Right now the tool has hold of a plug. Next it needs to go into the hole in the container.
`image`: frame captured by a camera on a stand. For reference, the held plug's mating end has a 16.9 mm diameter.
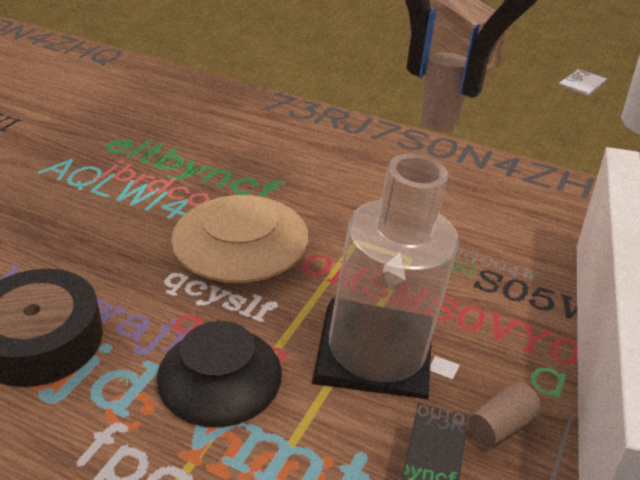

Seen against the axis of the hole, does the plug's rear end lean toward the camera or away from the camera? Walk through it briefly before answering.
Tip at (438, 124)
20 mm back along its center line: (447, 78)
If it were straight, that would be at (448, 81)
The difference has a component of 3.3 px away from the camera
At about 1.13 px/mm, that's 3.3 / 1.13 = 2.9 mm
Its rear end leans asin(2.9 / 20) = 8° that way, so its tip points toward the camera
Final answer: Away
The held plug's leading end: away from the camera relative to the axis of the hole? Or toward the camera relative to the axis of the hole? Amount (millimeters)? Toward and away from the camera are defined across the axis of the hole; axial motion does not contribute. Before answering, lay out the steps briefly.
Tip at (438, 124), hole at (418, 170)
Gap along the axis ≈ 8.4 mm
Pushed straight in, it lands at (434, 141)
Its miss has a component of 31.6 px away from the camera
Scale that way ≈ 1.29 px/mm
Offset = 31.6 / 1.29 = 24.5 mm
Final answer: 24.5 mm away
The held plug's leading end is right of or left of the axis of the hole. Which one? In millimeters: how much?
3.7 mm right
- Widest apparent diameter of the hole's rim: 45 px
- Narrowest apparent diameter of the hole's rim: 24 px
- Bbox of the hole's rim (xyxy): [396, 157, 440, 183]
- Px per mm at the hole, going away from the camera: 1.4
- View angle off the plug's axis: 69°
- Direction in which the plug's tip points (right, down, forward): [-0.10, 0.86, 0.50]
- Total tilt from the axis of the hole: 9°
